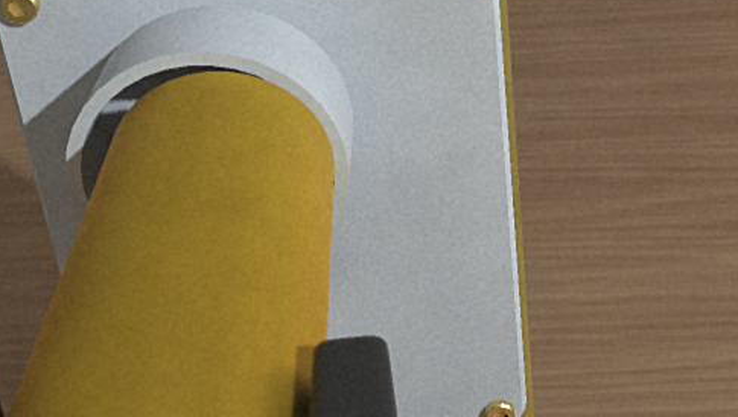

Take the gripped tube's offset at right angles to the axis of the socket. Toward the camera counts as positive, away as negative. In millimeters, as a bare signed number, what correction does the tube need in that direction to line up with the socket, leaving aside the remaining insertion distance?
-2

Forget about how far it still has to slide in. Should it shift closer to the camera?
No

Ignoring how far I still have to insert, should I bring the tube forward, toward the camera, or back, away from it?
I should bring it back.

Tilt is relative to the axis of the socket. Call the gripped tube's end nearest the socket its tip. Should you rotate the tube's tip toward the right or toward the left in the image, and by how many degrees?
Toward the right, 2°

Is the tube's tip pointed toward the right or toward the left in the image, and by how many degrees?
Toward the left, 2°

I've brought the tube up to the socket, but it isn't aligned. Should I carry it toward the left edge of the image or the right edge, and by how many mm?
The left edge, 2 mm
